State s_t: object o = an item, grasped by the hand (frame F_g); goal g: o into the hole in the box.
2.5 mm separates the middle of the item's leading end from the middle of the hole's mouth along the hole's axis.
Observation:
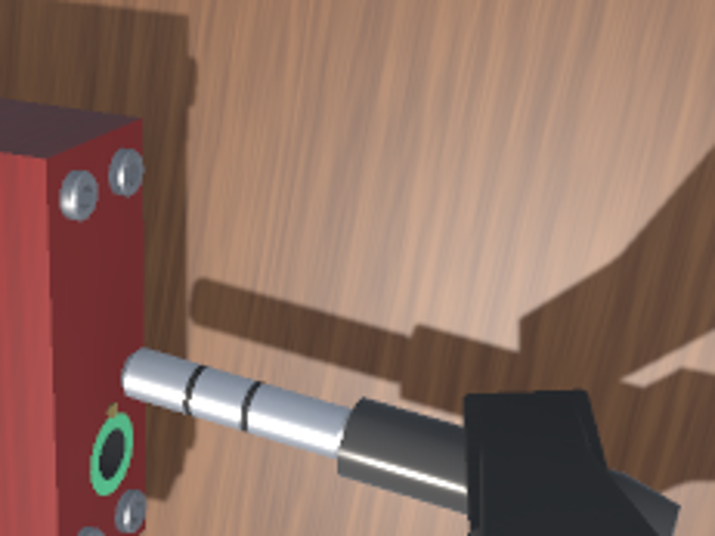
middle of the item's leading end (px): (130, 370)
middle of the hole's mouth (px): (112, 453)
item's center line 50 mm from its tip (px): (510, 483)
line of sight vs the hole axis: 63°
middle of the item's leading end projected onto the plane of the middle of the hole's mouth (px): (112, 366)
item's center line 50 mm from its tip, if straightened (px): (516, 444)
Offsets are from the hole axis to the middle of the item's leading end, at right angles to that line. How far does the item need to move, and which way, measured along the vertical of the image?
11 mm toward the bottom
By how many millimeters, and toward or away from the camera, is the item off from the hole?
5 mm toward the camera.
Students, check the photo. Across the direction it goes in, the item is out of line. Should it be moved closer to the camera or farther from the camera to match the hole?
Farther
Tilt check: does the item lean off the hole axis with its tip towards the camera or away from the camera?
towards
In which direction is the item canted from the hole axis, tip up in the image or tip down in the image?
up
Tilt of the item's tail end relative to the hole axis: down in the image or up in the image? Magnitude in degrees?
down, 5°
